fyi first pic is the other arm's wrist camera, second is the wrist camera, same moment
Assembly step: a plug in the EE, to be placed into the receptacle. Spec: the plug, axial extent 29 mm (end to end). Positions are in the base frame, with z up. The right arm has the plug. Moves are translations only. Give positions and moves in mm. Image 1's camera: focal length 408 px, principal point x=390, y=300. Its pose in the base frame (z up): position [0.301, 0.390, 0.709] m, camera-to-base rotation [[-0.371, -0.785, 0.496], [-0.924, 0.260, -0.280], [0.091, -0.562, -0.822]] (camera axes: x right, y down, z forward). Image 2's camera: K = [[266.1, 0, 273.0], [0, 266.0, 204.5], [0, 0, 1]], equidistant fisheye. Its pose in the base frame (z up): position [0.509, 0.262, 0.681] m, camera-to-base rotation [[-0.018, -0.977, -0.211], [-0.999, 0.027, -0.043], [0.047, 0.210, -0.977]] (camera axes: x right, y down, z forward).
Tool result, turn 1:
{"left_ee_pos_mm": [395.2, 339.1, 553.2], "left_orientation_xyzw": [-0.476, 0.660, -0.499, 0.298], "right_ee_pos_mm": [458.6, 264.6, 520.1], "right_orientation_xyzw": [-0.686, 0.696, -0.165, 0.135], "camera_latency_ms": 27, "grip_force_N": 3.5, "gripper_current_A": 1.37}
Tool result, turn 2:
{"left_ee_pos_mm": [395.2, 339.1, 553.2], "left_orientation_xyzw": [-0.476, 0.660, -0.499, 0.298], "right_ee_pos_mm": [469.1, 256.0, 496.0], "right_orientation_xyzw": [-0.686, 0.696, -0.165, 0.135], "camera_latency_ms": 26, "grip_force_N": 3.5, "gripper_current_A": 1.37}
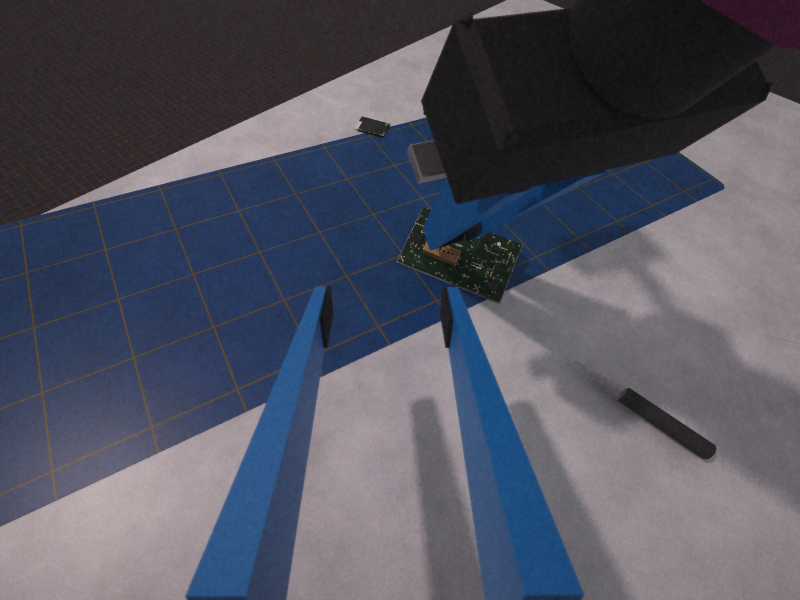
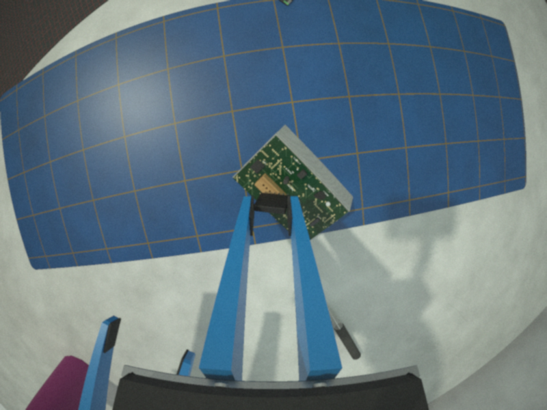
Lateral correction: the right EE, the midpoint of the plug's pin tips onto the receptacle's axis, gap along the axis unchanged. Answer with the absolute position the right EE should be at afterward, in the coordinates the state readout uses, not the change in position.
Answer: [468.3, 260.6, 494.6]
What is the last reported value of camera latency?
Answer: 26 ms
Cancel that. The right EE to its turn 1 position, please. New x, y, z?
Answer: [458.6, 264.6, 520.1]
